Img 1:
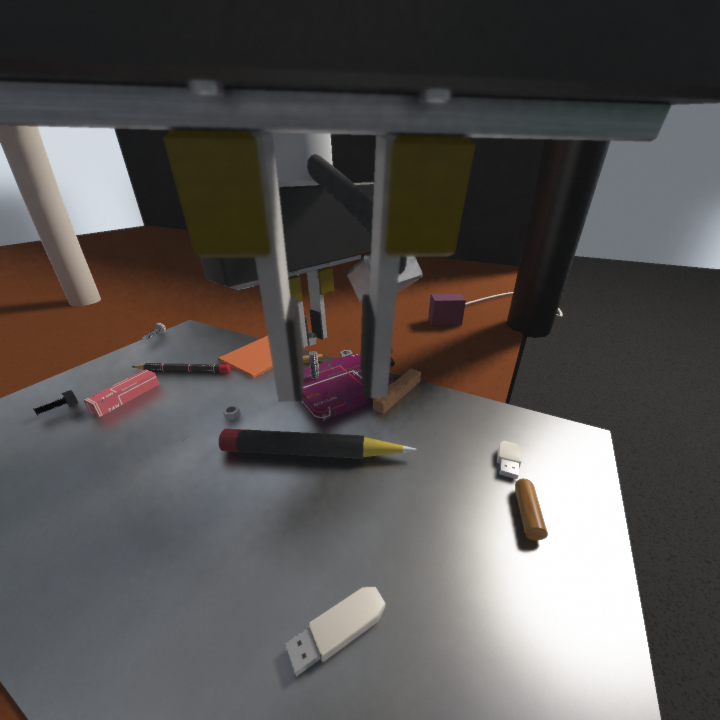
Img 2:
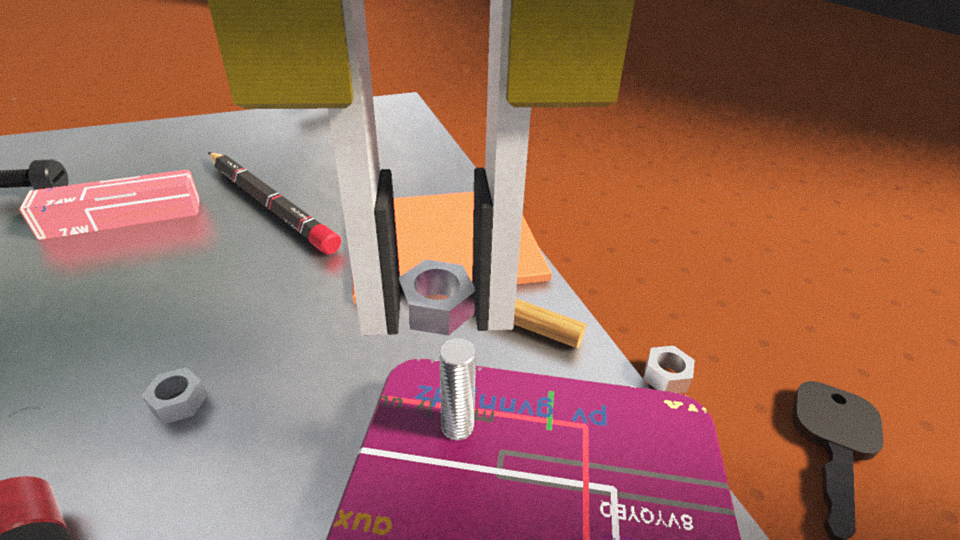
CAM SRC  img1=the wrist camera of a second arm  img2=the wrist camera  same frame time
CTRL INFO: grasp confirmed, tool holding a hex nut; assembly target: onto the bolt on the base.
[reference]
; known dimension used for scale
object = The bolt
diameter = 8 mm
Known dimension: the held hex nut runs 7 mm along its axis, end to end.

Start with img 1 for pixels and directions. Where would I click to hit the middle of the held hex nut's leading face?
(309, 342)
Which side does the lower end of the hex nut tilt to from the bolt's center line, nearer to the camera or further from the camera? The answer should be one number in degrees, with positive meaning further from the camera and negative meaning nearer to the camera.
+1
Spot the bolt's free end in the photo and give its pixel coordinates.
(313, 352)
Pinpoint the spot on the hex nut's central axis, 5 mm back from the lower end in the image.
(309, 337)
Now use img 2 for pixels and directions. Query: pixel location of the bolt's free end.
(457, 350)
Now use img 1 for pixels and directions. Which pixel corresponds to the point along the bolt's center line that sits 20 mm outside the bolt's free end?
(311, 333)
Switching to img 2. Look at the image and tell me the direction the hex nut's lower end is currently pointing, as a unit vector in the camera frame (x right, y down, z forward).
[-0.07, 0.75, 0.66]
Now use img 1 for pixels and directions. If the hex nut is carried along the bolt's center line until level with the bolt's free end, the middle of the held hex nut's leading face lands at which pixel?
(310, 354)
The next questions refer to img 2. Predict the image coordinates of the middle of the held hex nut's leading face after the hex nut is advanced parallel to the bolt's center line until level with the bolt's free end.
(437, 356)
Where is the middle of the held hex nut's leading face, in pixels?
(436, 309)
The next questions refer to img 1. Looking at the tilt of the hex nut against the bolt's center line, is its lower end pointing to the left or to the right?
left
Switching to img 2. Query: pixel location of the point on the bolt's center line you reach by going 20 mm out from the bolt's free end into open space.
(457, 277)
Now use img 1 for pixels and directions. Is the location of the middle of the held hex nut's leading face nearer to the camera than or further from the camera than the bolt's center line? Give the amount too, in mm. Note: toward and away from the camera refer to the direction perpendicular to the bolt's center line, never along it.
nearer, 3.5 mm
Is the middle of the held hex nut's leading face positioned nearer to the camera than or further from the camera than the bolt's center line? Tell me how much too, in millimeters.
nearer, 3.5 mm
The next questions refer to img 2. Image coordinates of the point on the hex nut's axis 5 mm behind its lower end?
(436, 290)
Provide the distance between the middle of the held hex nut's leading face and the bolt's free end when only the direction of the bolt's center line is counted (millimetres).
13.3 mm
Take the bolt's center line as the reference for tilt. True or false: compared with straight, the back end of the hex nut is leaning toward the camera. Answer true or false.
true
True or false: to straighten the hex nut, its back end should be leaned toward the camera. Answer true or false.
false
